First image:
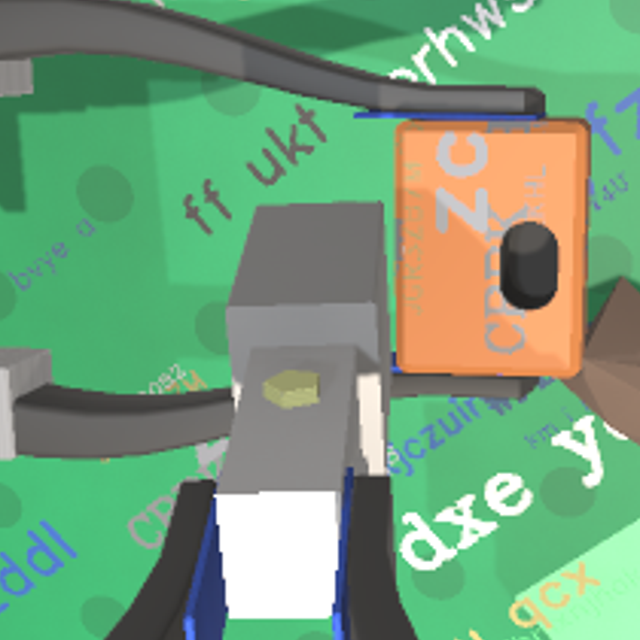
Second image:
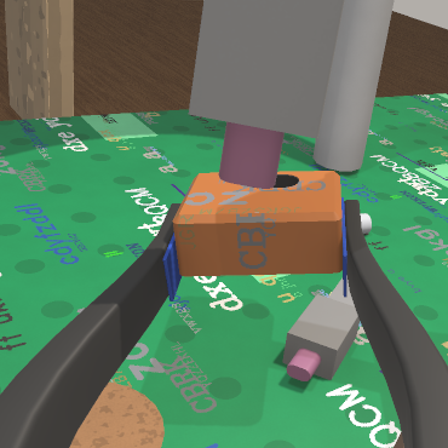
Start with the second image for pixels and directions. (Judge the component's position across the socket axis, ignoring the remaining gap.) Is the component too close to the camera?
Yes.

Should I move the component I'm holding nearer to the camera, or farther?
I should move it farther.

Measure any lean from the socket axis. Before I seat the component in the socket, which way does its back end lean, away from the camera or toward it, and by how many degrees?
Away from the camera, by 7 degrees.

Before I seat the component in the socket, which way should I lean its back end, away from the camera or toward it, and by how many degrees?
Toward the camera, by 7 degrees.

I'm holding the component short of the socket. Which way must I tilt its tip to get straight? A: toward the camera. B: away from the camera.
B

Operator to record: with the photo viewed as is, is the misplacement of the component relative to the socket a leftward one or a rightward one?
Leftward

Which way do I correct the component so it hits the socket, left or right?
right

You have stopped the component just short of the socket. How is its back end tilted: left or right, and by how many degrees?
Right, 13°

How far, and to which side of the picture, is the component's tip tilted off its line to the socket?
13° to the left
